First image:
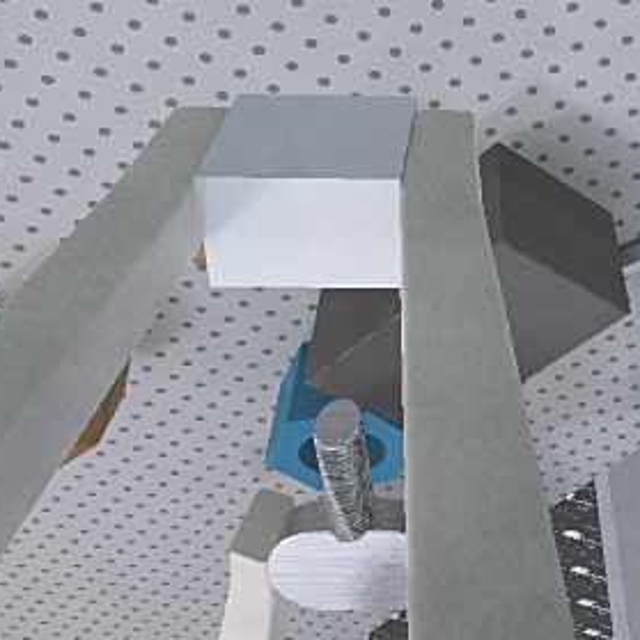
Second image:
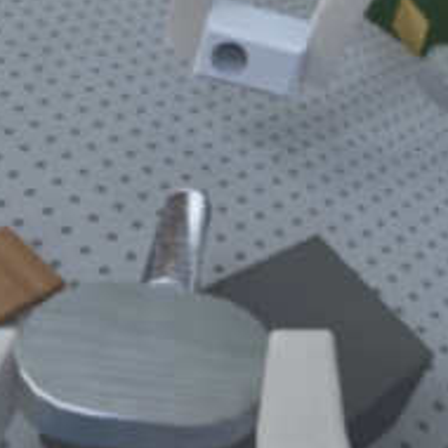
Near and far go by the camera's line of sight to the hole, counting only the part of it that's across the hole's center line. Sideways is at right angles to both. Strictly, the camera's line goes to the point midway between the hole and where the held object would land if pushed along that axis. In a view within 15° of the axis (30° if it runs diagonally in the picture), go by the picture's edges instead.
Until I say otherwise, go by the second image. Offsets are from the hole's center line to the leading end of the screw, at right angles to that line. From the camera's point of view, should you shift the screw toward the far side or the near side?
The near side
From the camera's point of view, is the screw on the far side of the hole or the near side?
The far side
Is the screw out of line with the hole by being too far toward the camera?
No
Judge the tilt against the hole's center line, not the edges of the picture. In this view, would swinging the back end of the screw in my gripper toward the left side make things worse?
No
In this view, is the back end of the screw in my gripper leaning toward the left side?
No
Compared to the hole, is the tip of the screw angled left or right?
Left.
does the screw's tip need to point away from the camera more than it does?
no
